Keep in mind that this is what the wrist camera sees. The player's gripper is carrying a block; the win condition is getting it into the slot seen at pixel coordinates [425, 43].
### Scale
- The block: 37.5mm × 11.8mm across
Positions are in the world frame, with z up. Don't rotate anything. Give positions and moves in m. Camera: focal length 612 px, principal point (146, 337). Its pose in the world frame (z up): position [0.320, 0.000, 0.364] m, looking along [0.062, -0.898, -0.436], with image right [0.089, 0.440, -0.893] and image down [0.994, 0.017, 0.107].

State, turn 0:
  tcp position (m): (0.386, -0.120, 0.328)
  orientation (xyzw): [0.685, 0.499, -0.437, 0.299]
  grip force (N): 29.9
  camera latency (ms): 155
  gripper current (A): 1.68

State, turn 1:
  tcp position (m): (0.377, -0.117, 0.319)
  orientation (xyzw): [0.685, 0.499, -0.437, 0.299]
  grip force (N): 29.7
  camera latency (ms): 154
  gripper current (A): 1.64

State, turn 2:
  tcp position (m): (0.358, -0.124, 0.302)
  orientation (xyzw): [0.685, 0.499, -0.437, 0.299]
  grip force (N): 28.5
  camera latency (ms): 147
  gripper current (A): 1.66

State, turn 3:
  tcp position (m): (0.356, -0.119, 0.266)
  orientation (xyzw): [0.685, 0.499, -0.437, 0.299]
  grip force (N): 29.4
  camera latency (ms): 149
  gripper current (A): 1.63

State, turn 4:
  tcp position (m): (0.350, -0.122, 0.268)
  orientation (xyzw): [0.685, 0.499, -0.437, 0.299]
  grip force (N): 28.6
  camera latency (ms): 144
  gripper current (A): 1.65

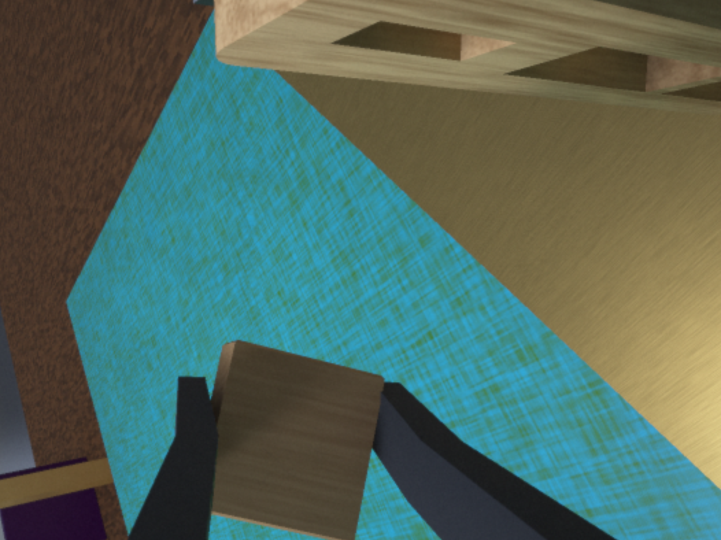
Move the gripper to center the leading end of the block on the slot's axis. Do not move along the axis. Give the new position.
(0.352, -0.097, 0.257)
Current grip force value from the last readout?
28.6 N
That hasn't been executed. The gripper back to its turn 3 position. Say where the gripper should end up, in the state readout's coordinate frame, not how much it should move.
(0.356, -0.119, 0.266)
